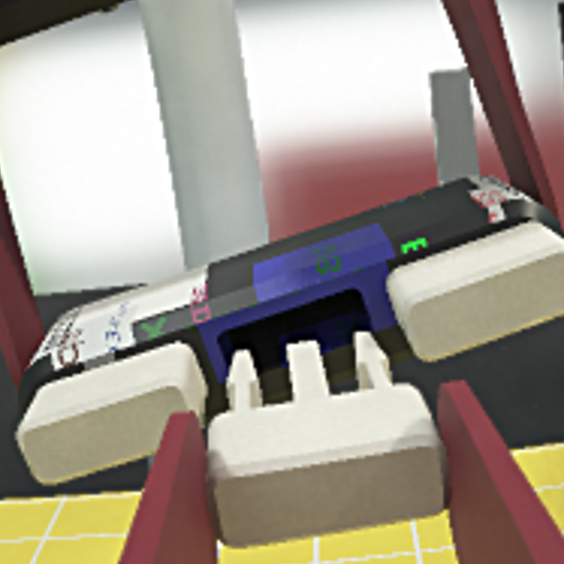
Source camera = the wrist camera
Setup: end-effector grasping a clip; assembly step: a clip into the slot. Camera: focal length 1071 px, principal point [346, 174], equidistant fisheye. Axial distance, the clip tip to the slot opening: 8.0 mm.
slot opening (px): [295, 334]
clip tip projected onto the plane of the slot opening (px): [302, 348]
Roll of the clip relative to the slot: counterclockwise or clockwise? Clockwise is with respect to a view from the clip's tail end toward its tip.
clockwise
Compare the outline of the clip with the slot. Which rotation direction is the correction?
Counterclockwise
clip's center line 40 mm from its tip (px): [327, 479]
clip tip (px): [305, 364]
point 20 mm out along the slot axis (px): [302, 377]
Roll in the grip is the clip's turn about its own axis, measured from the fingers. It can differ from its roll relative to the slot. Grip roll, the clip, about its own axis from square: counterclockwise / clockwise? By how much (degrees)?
counterclockwise, 2.6°
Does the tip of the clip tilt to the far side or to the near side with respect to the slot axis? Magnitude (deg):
near side, 0.5°
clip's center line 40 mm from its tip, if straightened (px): [326, 476]
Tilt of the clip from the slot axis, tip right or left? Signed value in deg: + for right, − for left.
-0.1
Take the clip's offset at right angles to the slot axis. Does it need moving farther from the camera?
No.
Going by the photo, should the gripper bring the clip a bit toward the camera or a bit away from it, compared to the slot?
A bit toward the camera, 2.3 mm.
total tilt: 0.5°
